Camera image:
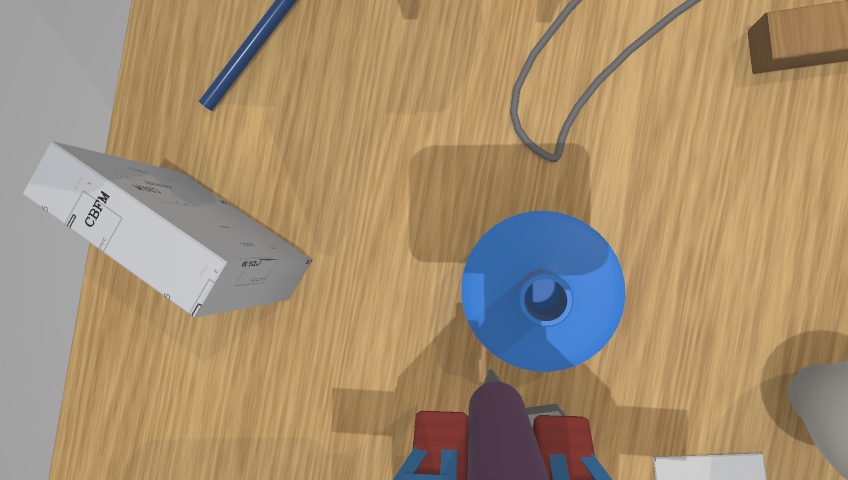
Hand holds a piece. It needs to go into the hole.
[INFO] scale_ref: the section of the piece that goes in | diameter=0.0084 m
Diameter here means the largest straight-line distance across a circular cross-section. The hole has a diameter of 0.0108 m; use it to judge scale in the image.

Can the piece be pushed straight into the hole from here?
Not yet. Swing the piece's back end 5 deg left, pivoting on its tip. Move the piece 14.0 mm right and 18.9 mm up in the image. Then slide it straight in.
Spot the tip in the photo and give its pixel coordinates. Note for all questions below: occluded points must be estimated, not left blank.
(490, 372)
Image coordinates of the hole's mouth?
(545, 300)
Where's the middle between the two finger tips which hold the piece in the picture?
(500, 424)
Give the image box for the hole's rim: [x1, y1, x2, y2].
[524, 279, 567, 321]
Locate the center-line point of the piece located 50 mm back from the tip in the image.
(501, 441)
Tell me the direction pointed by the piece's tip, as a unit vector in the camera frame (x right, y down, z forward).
[0.09, 0.01, 1.00]
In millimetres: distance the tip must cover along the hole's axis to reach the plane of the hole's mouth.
Can't tell exactly when looking along the axis: probably 0 to 6 mm. A look from the side would help.
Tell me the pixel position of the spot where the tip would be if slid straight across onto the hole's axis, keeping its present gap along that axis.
(545, 300)
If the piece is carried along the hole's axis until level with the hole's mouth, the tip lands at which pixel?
(490, 372)
